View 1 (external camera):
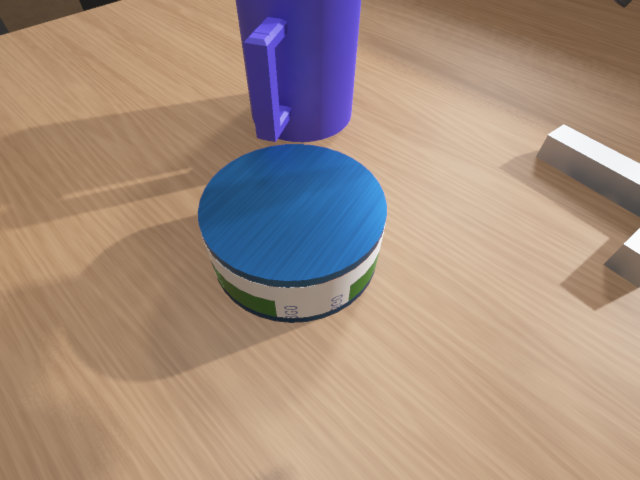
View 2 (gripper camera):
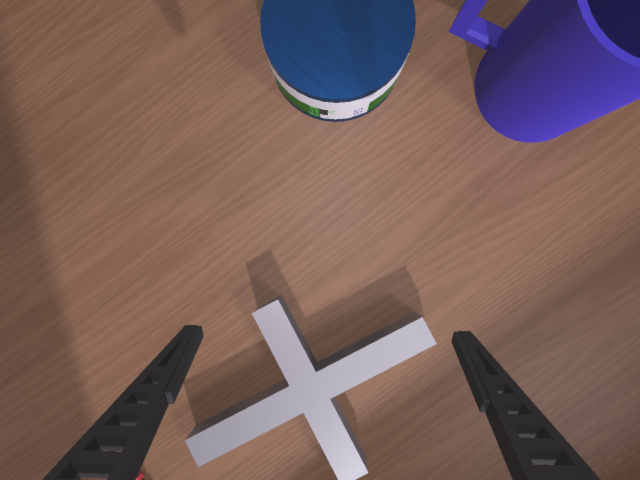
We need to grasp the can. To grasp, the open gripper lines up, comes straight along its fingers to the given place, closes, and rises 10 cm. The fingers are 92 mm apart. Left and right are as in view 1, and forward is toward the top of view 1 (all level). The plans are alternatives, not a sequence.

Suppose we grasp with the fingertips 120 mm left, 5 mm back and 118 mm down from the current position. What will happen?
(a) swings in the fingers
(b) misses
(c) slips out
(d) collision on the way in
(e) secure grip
d

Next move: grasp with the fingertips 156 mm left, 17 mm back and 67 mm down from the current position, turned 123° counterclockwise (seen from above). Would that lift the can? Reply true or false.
true

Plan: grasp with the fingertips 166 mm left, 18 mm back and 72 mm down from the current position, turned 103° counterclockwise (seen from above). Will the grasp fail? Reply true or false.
true

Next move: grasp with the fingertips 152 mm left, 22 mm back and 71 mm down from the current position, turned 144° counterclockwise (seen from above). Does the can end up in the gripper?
Yes

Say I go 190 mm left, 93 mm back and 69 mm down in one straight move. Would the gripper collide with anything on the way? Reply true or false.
true

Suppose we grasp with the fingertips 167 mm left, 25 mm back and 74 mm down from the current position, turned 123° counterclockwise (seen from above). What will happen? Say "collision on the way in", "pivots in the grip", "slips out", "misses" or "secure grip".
collision on the way in

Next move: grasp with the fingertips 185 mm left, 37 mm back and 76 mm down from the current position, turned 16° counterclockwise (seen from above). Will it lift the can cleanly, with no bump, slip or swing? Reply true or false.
false

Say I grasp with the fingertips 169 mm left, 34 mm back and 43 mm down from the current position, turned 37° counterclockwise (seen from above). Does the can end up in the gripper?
No.

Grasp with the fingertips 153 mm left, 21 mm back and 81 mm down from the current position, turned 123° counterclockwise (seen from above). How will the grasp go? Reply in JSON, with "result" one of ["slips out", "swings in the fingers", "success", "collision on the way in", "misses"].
{"result": "success"}

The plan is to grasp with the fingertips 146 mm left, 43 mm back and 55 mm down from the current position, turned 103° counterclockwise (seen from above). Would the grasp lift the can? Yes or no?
No
